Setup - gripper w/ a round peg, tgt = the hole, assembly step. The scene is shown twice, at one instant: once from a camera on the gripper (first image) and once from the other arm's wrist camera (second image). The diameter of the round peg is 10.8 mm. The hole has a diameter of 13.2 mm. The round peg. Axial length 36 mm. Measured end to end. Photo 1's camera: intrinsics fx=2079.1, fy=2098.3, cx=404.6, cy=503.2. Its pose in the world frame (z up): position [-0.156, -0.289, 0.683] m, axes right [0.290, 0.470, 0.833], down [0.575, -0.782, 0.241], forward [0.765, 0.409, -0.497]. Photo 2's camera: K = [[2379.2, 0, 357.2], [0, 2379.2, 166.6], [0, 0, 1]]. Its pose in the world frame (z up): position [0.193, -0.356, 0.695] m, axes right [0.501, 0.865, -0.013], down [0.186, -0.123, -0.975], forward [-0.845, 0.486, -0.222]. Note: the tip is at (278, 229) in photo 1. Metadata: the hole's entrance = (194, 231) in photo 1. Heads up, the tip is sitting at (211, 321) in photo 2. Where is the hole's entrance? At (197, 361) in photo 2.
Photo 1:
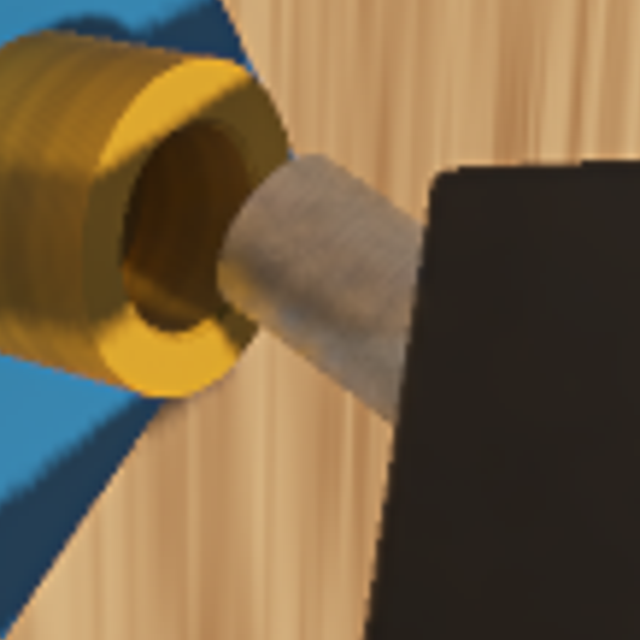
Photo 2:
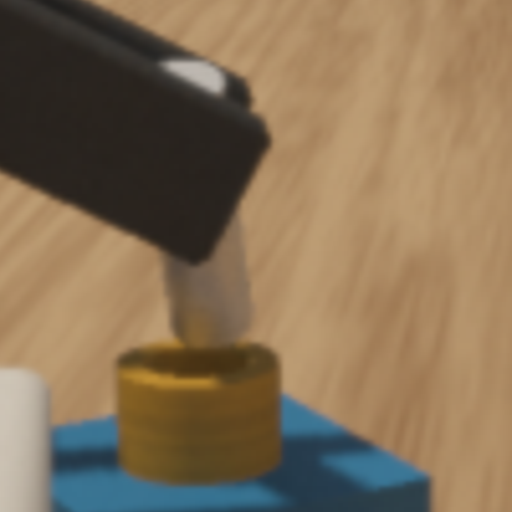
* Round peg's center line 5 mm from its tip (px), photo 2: (207, 290)
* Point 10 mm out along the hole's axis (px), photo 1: (324, 260)
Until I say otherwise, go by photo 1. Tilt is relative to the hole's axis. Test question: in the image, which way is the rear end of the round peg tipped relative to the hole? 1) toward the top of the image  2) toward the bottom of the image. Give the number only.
2
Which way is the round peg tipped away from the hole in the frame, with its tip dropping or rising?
rising
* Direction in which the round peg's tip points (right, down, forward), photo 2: [0.08, 0.82, 0.56]
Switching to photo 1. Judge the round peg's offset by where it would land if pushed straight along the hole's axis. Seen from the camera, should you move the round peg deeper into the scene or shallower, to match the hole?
Shallower
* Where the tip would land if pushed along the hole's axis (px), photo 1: (213, 215)
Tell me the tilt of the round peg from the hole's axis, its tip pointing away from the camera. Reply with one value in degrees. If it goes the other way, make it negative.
-6
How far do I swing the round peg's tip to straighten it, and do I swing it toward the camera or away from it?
6°, away from the camera
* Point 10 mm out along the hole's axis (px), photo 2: (195, 286)
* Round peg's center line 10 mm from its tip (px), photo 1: (398, 317)
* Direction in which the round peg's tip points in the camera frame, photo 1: [-0.74, -0.57, 0.34]
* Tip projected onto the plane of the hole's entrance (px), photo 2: (213, 360)
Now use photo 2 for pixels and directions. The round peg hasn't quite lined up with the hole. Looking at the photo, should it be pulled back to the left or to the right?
It should be pulled back to the left.
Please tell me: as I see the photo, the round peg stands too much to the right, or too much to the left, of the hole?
Too much to the right
